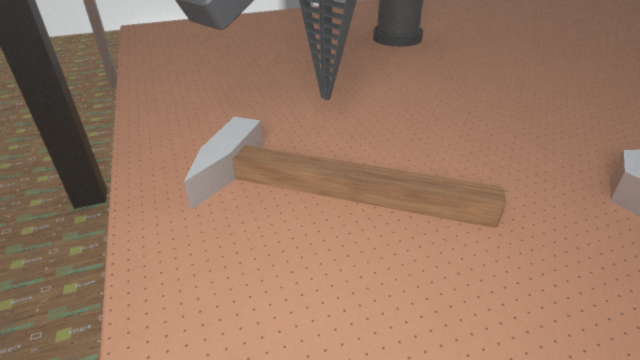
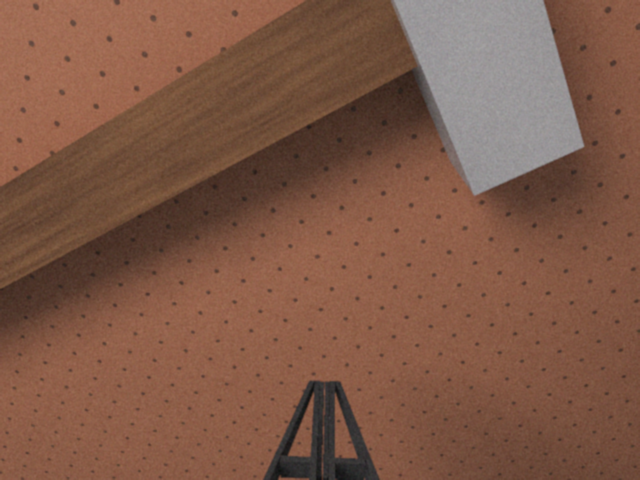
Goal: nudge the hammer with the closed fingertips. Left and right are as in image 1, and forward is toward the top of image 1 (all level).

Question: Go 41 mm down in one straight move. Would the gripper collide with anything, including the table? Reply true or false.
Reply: false
